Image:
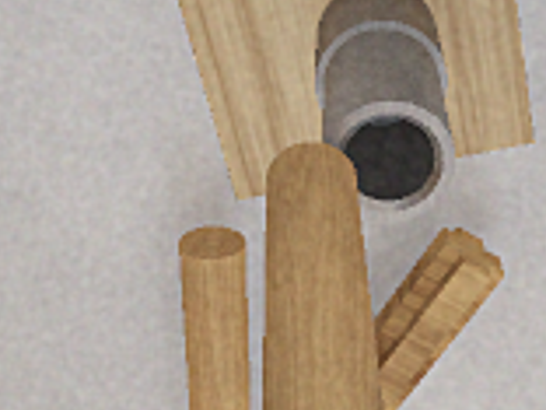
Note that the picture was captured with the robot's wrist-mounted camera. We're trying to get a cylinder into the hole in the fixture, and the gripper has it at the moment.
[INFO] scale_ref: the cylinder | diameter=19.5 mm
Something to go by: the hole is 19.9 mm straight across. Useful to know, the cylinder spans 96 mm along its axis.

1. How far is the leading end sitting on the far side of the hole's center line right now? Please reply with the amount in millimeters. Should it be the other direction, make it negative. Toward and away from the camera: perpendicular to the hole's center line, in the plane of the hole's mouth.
2.9

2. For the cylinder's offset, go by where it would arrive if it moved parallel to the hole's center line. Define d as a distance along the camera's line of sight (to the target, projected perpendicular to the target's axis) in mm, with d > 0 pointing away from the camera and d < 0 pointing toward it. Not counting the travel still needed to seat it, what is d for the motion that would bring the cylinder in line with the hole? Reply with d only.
-2.9

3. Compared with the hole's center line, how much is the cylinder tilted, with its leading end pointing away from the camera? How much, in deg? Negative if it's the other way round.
-2

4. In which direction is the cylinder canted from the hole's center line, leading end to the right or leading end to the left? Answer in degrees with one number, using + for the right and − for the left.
-2

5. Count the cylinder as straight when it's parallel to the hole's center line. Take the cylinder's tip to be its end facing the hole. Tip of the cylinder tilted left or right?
Left
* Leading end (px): (311, 182)
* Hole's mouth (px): (389, 163)
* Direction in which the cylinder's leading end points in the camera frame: [-0.05, -0.58, 0.81]
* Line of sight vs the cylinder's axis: 29 degrees
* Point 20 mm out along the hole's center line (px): (393, 207)
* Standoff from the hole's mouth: 1.7 mm
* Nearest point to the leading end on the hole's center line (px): (389, 167)
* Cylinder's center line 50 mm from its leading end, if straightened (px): (308, 309)
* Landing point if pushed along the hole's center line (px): (311, 179)
